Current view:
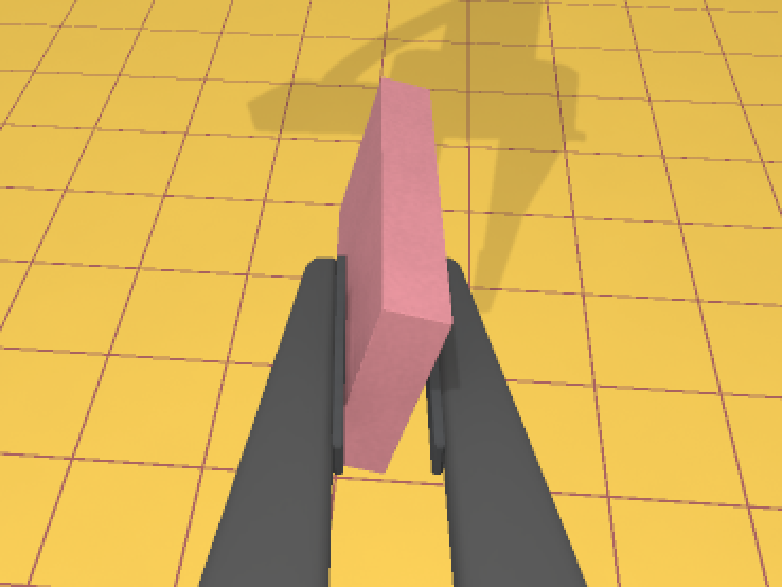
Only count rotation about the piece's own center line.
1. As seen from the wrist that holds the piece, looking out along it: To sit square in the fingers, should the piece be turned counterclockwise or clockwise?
counterclockwise
